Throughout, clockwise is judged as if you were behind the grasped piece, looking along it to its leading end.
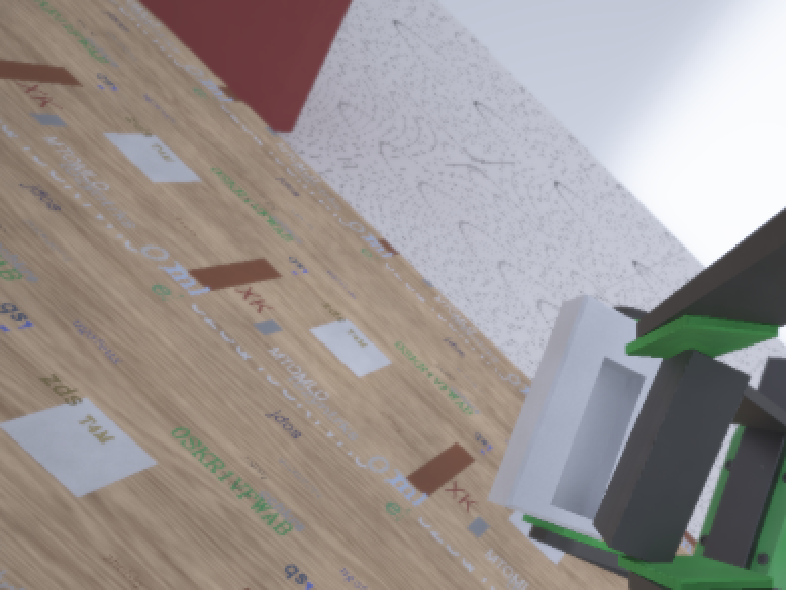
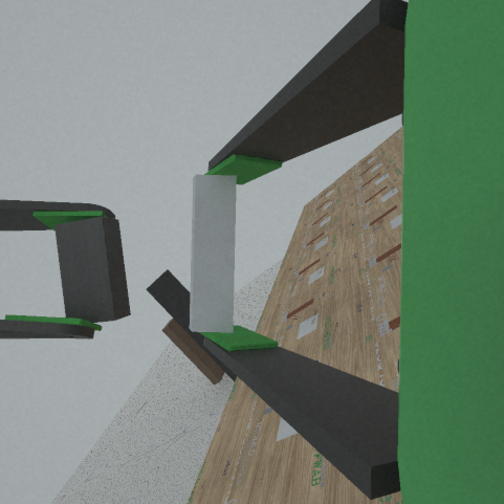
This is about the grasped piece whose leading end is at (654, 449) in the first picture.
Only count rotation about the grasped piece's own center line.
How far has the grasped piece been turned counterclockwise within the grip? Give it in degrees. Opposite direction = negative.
-20
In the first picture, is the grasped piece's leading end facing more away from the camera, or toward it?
away
